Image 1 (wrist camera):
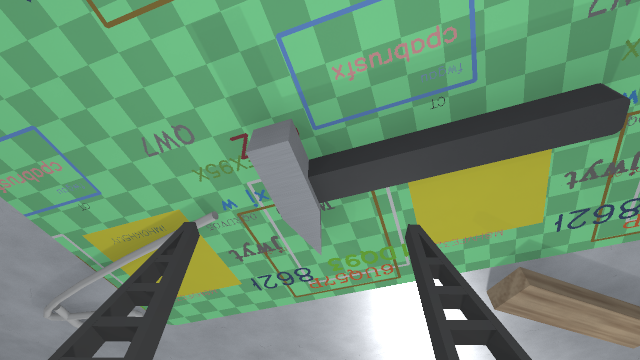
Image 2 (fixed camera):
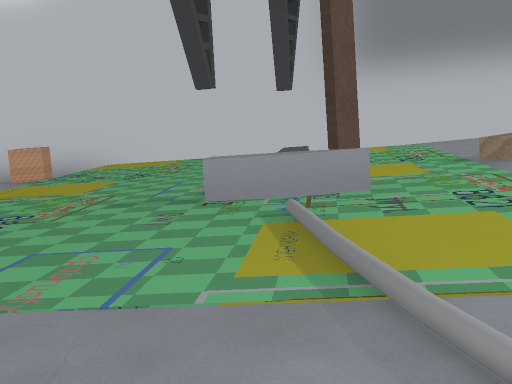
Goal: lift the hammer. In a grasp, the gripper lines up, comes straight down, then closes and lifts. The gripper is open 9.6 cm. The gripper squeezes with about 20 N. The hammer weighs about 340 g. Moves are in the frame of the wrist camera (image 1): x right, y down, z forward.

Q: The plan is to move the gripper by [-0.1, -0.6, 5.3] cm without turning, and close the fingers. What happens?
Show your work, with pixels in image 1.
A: Open fingertips: [228, 205] and [382, 207]
Their height above the table: 1.5 cm
Way in: clear.
The fingers overlap it by 0.8 cm from their tips.
Width at the pads: 2.4 cm
Once gripped, the pads press on it about 10° from head-on.
Weight: about 340 g
Center of mass: [309, 181], 1.8 cm horizontally from the middle of where it's gripped
The pads can hold that.
Answer: It's held firmly, and lifts cleanly.

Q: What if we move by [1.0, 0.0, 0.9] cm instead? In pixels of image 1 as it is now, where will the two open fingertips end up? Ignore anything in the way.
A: [224, 226] and [421, 228]

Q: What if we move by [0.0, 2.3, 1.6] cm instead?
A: [210, 268] and [397, 270]

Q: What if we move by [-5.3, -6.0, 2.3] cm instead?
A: [114, 109] and [294, 111]

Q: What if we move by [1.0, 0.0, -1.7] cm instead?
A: [206, 235] and [443, 237]

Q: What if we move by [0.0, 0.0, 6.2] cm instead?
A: [234, 214] and [380, 215]

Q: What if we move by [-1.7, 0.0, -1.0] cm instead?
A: [149, 232] and [373, 234]

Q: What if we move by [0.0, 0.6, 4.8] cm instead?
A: [227, 226] and [385, 228]

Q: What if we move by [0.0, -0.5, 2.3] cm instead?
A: [214, 212] and [394, 214]
